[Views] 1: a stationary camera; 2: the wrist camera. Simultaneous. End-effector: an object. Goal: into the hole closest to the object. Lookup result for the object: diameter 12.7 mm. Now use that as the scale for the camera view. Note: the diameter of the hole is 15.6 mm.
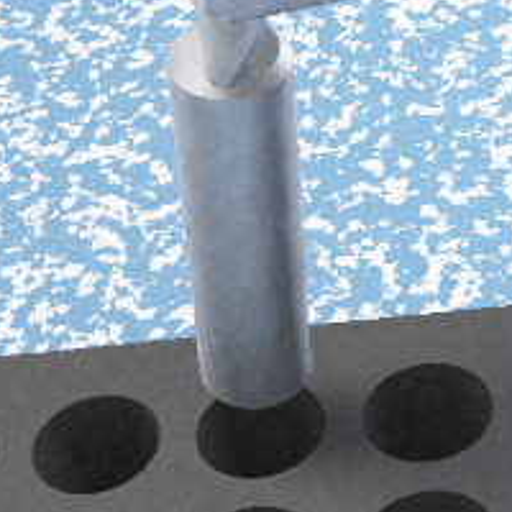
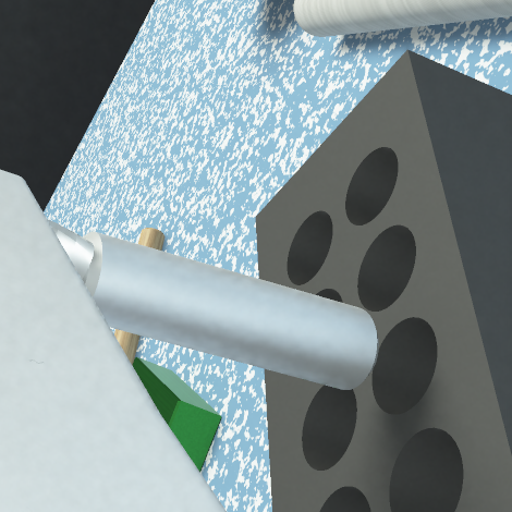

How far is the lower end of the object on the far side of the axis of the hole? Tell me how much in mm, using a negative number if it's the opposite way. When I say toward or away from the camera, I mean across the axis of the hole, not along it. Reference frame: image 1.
0.1
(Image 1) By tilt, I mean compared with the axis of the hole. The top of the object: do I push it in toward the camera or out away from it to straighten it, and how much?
Out away from the camera, 2 degrees
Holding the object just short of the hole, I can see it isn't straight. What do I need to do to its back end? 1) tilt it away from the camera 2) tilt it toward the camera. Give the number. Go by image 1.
1
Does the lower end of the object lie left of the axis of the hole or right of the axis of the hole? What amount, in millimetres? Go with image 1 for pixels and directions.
1.2 mm right
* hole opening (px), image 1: (260, 427)
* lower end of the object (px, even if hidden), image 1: (256, 374)
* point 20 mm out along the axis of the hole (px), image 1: (226, 308)
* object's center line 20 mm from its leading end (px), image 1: (245, 248)
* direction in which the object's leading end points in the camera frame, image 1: [-0.01, 0.67, 0.75]
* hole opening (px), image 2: (403, 365)
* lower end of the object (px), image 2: (356, 350)
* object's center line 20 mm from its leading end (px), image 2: (241, 318)
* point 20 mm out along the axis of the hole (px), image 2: (288, 319)
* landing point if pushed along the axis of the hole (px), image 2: (406, 369)
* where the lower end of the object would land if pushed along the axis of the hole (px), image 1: (270, 424)
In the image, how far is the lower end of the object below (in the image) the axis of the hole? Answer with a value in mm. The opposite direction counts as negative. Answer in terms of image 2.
0.5
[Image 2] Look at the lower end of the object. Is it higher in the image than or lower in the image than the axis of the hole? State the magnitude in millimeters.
0.5 mm lower
